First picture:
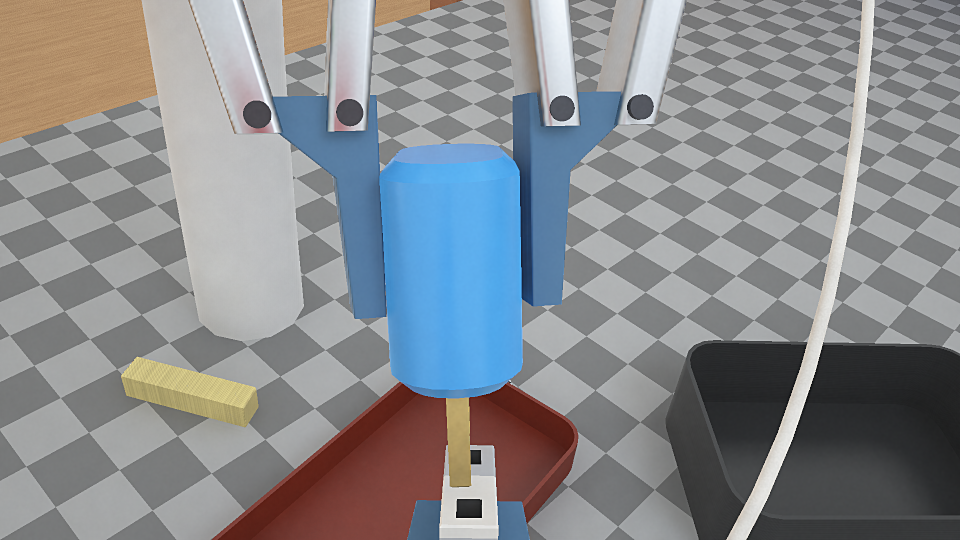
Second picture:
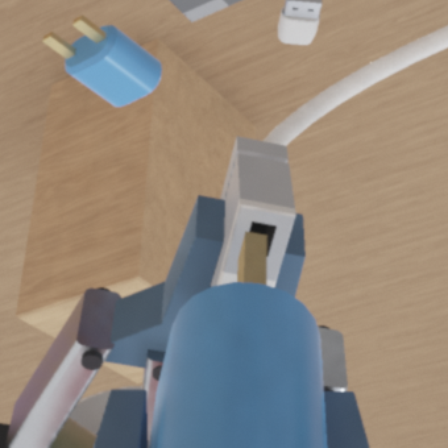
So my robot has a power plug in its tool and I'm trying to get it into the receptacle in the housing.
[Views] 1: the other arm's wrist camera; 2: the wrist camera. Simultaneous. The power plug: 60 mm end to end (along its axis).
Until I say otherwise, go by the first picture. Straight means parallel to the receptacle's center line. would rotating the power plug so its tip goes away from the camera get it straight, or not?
no
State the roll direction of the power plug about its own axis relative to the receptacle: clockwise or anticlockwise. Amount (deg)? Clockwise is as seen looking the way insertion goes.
Anticlockwise, 1.0°
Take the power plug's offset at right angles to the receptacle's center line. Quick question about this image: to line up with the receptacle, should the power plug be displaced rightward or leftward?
It should be displaced rightward.
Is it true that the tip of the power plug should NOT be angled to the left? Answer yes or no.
no
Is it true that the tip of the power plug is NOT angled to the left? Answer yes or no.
yes
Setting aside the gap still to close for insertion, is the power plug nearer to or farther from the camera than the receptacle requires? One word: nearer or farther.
farther
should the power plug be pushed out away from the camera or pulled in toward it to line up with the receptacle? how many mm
pulled in toward the camera, 1.9 mm
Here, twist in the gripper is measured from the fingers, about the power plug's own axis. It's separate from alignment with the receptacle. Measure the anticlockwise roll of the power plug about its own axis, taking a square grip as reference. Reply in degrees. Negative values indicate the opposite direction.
-11.5
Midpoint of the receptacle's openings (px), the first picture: [469, 481]
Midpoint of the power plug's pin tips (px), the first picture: [460, 453]
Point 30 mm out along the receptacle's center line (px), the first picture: [471, 338]
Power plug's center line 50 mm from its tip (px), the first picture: [451, 208]
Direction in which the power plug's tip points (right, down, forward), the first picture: [0.03, 0.97, 0.25]
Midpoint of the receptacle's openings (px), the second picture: [246, 286]
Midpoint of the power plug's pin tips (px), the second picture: [239, 293]
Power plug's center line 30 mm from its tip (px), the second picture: [234, 408]
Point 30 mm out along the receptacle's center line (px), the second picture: [252, 393]
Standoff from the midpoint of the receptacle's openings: 5.2 mm
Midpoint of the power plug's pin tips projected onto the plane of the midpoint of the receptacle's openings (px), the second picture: [239, 277]
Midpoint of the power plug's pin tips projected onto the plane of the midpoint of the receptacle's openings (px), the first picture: [460, 476]
